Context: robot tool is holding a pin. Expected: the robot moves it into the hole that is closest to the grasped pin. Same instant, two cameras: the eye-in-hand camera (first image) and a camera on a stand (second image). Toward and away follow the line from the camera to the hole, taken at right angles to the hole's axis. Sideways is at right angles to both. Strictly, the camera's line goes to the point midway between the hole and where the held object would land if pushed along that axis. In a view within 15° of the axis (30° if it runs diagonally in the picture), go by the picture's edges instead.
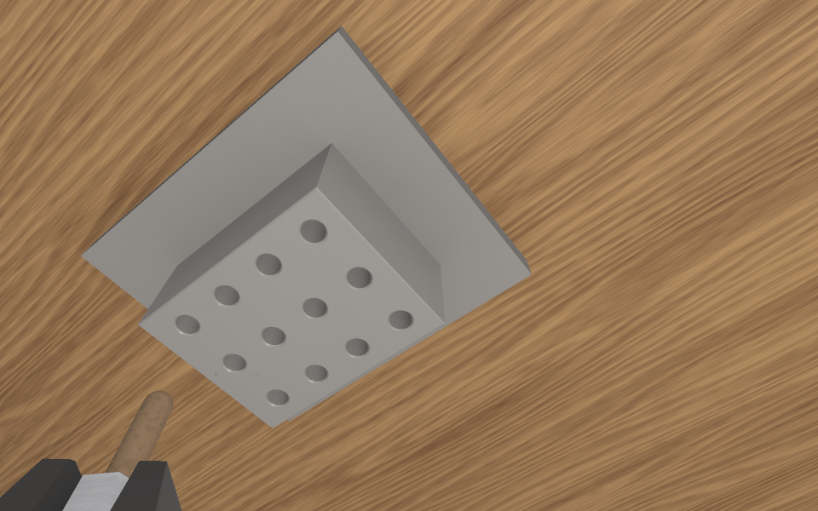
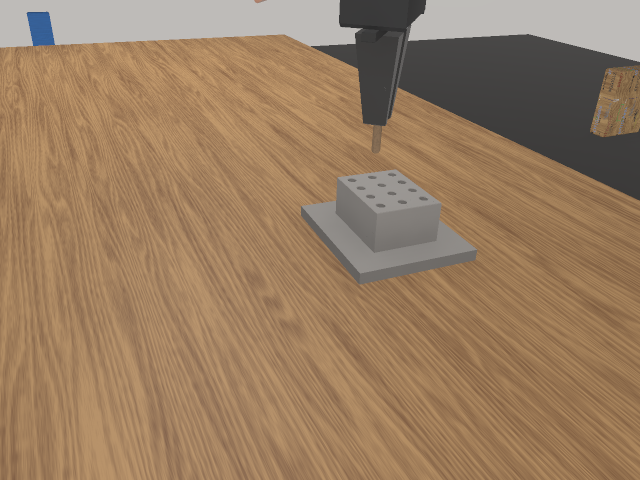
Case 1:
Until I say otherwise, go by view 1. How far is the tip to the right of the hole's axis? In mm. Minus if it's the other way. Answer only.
-3.2
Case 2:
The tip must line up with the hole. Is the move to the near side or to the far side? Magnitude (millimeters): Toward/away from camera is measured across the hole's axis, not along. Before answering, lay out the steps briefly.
View 1: tip at (162, 395), hole at (226, 296)
View 2: tip at (375, 153), hole at (370, 196)
Let g be the gap along the axis, d the offset away from view 1's camera, and s the offset to the right in view 1
s ≈ -3.2 mm
In view 1 it looks 28.0 mm out along the axis: 0.63 g + 0.78 d + 0.01 s = 28.0
In view 2 it looks 34.0 mm out along the axis: 0.91 g - 0.26 d + 0.32 s = 34.0
Solving: g = 39.6 mm, d = 3.9 mm
=> 3.9 mm to the near side
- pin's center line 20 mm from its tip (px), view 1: (129, 461)
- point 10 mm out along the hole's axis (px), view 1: (216, 316)
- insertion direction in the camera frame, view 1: [0.00, -0.52, 0.86]
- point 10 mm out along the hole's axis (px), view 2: (371, 185)
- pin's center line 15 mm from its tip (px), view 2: (377, 135)
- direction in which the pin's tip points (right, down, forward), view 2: [-0.04, 0.88, 0.47]
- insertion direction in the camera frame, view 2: [-0.04, 0.87, 0.49]
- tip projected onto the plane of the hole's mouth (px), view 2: (371, 199)
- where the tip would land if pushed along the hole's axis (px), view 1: (211, 301)
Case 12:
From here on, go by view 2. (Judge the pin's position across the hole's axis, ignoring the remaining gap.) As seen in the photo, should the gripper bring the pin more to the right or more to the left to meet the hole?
It should bring it more to the left.
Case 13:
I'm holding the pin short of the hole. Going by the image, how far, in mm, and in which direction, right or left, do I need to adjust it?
1.1 mm, left
